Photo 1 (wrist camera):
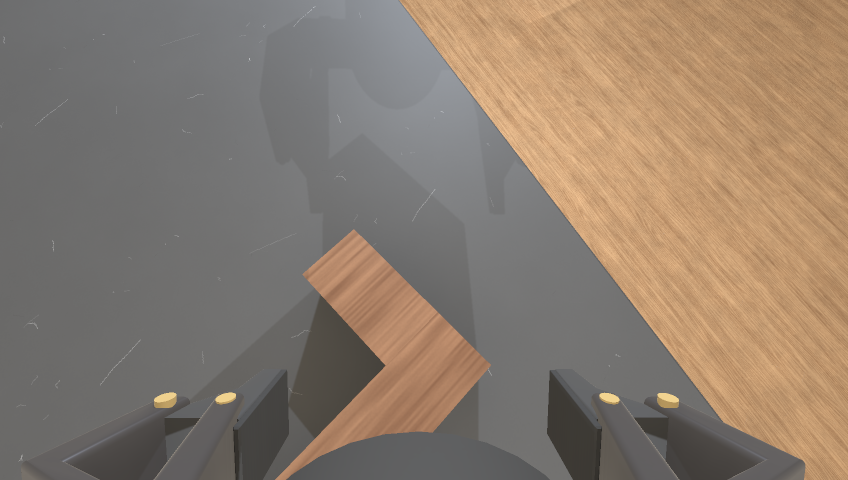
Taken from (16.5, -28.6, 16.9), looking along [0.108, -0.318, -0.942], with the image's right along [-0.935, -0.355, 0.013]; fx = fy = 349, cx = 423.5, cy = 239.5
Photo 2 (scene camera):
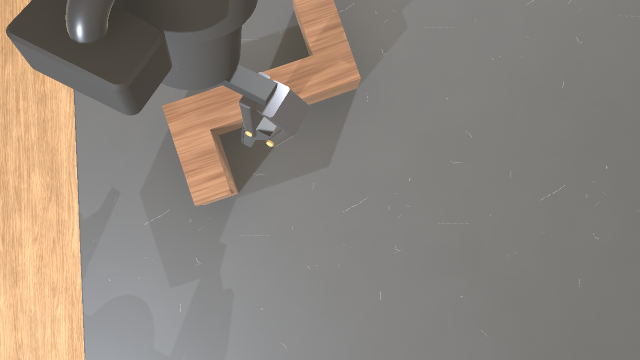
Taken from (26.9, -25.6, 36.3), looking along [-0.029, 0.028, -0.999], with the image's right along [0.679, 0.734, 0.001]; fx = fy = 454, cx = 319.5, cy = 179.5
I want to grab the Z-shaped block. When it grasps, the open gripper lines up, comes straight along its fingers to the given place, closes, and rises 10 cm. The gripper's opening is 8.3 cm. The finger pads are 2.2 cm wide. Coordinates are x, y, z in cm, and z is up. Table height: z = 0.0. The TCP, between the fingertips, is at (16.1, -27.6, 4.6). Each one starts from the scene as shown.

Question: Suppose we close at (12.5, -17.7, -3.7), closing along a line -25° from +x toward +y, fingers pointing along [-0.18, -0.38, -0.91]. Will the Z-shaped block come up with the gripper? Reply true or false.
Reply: false

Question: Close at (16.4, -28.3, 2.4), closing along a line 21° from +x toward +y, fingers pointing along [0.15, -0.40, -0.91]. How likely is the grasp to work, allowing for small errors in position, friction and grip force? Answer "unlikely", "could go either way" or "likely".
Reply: could go either way

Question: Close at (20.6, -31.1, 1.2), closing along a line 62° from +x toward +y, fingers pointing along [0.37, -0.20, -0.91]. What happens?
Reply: It's held firmly, and lifts cleanly.

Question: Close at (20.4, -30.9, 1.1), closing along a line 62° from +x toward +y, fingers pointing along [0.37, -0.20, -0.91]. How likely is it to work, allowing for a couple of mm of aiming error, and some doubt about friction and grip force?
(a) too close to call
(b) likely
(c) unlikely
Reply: b

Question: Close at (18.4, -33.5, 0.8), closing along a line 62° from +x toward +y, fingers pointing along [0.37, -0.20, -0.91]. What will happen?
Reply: A finger hits the Z-shaped block on the way in.

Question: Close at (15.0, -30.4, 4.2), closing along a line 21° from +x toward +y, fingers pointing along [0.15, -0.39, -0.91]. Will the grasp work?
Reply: No
